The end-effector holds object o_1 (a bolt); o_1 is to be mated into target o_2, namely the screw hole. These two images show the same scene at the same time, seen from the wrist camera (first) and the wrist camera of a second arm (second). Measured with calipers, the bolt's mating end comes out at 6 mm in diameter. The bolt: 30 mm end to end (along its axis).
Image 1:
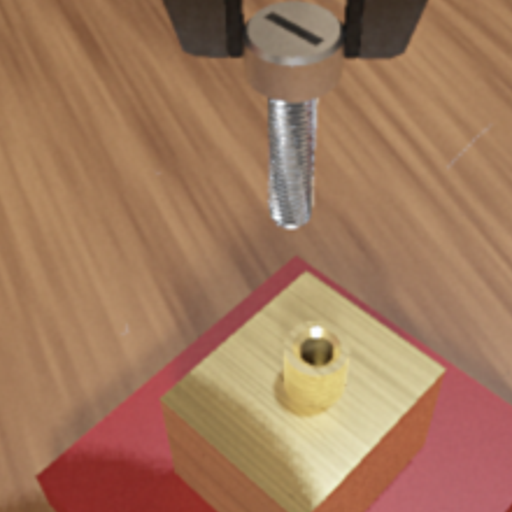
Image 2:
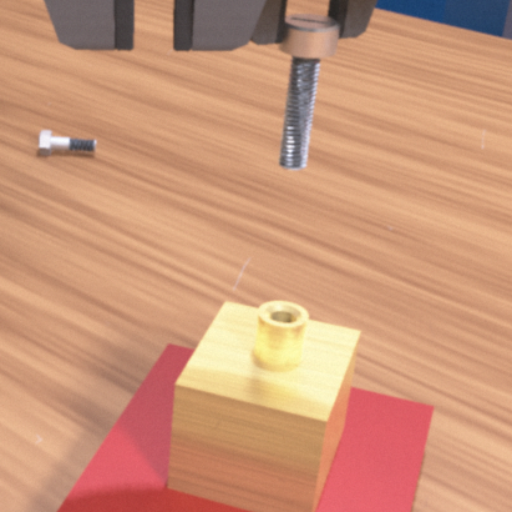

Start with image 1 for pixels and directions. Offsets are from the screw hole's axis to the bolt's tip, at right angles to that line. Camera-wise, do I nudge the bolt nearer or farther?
farther
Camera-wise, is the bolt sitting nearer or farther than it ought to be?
nearer
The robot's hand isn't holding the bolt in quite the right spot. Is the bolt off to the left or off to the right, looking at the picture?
It's off to the left.
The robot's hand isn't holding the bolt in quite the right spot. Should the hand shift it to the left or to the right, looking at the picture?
It should shift it to the right.
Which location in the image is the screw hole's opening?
[316, 347]
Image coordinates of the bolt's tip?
[290, 213]
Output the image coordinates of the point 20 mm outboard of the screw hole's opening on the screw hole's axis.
[321, 276]
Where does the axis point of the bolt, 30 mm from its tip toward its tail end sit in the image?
[293, 30]
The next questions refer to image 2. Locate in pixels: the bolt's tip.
[291, 165]
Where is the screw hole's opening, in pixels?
[283, 313]
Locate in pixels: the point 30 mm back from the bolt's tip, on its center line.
[310, 22]
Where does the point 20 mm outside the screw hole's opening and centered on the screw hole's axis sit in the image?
[293, 236]
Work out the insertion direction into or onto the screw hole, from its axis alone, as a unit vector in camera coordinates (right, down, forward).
[-0.03, 0.87, 0.50]
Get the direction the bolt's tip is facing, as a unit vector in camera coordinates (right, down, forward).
[-0.03, 0.86, 0.50]
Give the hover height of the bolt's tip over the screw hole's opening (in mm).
39.0 mm
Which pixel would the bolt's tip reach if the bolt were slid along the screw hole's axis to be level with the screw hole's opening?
[271, 325]
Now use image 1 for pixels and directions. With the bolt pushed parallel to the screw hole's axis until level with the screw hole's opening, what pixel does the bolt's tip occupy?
[287, 366]
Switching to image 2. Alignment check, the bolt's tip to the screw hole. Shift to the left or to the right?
right
